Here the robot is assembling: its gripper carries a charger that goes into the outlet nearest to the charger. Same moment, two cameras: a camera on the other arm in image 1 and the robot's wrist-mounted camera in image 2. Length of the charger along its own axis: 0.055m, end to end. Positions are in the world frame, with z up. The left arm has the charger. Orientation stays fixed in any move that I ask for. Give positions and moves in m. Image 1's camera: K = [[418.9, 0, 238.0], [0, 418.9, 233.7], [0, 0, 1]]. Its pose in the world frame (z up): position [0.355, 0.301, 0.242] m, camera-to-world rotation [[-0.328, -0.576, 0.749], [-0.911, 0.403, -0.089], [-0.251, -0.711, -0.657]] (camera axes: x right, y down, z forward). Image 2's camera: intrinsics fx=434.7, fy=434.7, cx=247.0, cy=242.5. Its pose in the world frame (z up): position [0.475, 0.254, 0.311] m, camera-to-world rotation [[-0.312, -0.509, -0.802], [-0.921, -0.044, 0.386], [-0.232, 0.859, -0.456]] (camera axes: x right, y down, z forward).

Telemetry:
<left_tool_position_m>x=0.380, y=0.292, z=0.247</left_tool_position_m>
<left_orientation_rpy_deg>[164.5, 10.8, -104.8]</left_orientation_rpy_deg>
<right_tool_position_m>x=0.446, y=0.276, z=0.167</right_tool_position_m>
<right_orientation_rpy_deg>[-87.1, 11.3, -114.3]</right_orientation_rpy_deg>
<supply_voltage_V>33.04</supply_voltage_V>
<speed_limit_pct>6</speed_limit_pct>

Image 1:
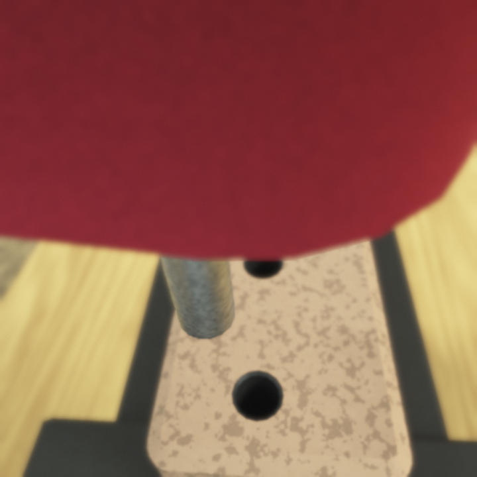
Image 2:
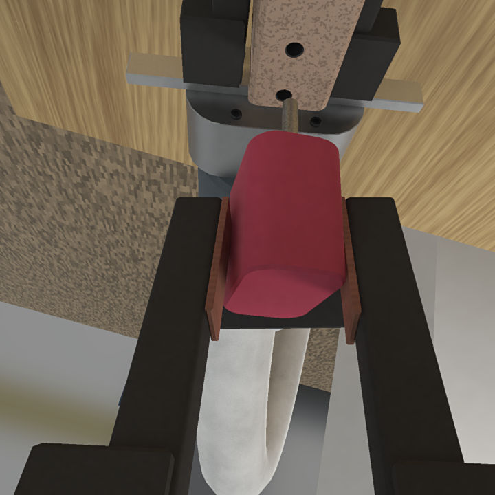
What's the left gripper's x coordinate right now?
0.380 m
